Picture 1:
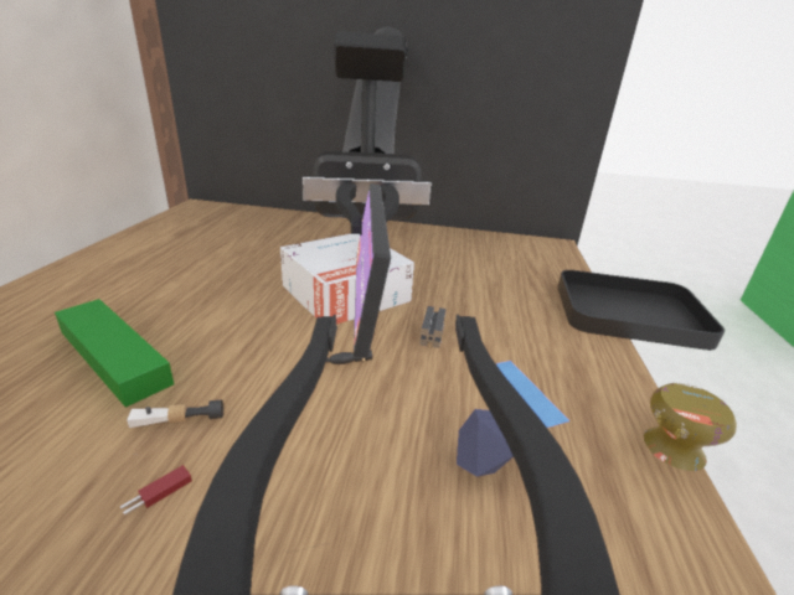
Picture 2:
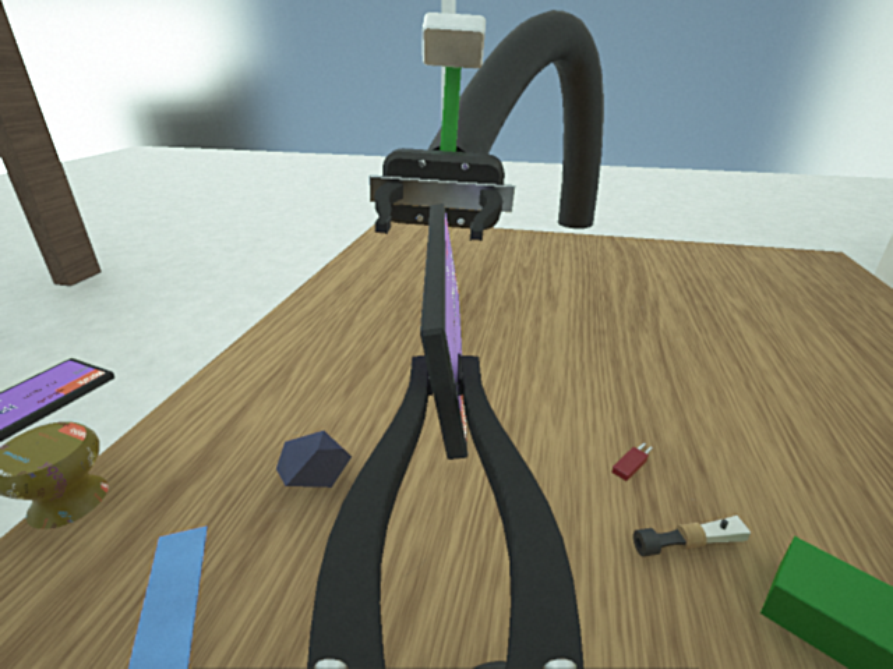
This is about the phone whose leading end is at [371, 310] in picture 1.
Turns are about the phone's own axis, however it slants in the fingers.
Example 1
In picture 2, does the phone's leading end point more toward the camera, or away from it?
Away
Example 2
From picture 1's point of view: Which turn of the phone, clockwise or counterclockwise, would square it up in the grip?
Counterclockwise
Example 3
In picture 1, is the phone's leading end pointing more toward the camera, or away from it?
Toward
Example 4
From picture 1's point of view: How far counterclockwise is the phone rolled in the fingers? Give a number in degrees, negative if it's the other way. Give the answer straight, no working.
-9
